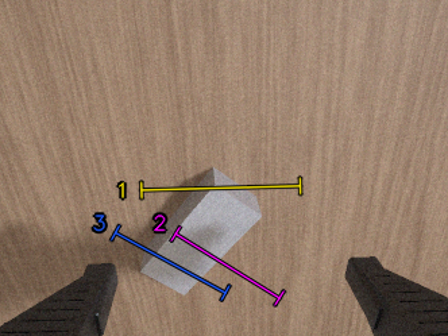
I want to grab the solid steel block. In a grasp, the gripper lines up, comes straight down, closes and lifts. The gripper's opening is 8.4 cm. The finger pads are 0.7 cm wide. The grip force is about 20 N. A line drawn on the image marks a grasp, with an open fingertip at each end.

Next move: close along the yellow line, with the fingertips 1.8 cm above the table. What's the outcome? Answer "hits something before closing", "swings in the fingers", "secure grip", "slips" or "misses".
slips
